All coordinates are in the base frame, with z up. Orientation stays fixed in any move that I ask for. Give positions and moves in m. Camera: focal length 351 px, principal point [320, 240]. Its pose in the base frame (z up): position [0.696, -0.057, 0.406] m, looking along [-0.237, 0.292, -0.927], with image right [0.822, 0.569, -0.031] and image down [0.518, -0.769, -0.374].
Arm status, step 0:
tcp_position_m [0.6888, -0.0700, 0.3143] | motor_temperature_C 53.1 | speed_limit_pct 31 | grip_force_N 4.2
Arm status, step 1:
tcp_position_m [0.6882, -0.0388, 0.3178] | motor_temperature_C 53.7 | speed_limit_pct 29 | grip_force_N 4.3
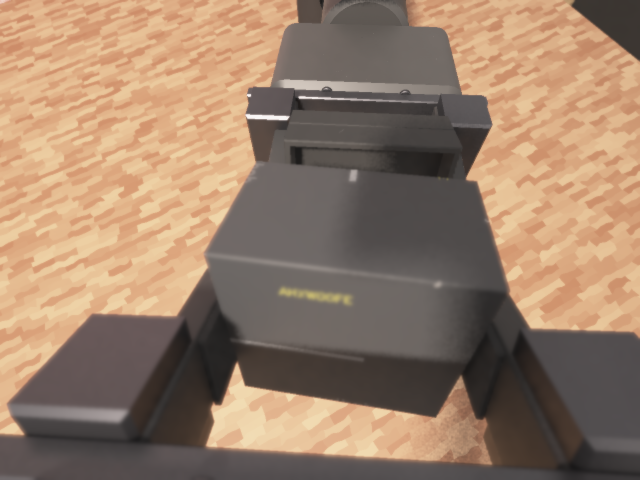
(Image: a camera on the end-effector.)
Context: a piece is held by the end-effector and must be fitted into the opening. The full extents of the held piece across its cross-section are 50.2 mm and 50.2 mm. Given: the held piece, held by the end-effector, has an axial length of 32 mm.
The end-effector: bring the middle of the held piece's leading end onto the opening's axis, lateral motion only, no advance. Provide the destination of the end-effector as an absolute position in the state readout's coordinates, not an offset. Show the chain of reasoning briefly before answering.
Now at [0.6882, -0.0388, 0.3178]
Move by [0.0059, -0.0021, -0.0103]
x: 0.6882 + 0.0059 = 0.6941
y: -0.0388 - 0.0021 = -0.0409
z: 0.3178 - 0.0103 = 0.3075
=> [0.6941, -0.0409, 0.3075]
